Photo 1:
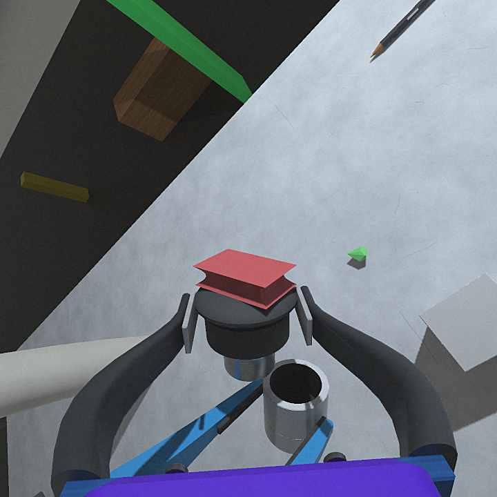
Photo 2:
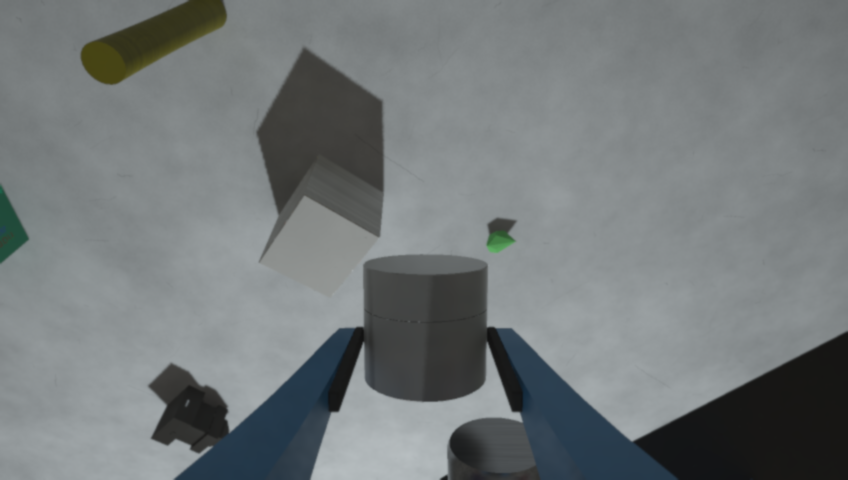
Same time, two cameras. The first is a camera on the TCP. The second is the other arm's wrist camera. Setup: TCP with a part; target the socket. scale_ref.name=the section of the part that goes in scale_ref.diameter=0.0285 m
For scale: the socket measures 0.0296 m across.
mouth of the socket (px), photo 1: [295, 382]
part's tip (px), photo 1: [249, 363]
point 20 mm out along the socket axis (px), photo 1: [295, 354]
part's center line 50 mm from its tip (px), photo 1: [245, 284]
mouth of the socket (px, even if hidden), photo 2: [425, 375]
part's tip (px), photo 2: [497, 442]
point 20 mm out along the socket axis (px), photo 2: [425, 436]
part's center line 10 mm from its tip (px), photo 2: [497, 474]
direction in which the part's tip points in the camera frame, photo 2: [-0.03, -0.99, -0.15]
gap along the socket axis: 13.2 mm
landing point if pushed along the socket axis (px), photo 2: [498, 397]
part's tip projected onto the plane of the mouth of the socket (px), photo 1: [250, 381]

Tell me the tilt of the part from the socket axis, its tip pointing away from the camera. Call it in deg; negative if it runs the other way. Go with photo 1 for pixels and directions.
-3

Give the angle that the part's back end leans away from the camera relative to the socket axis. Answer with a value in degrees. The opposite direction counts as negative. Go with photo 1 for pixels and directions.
3

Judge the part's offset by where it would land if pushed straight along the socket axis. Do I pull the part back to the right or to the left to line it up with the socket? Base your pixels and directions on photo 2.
left

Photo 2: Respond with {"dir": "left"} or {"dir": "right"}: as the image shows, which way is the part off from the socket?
{"dir": "right"}
